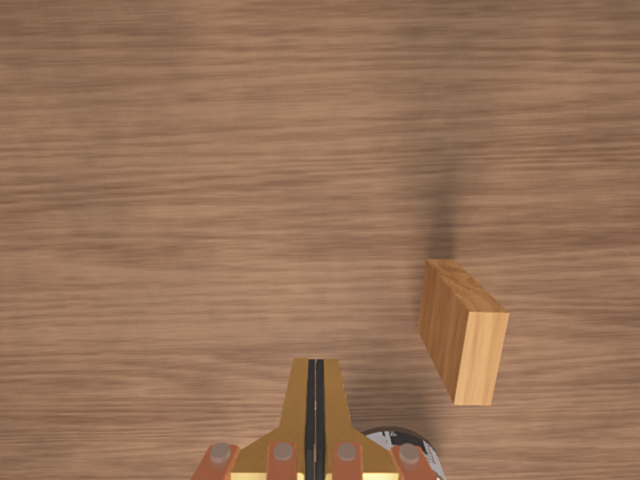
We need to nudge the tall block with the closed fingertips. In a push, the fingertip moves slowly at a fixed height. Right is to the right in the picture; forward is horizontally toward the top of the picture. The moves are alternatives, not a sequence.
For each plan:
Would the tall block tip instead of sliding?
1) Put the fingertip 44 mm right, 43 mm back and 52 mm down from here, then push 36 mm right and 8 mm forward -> Yes
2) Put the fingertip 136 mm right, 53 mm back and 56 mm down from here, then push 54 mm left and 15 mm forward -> Yes
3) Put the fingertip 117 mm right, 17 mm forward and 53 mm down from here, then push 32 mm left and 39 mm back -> Yes
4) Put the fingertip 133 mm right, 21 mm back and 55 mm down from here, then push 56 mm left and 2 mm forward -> Yes
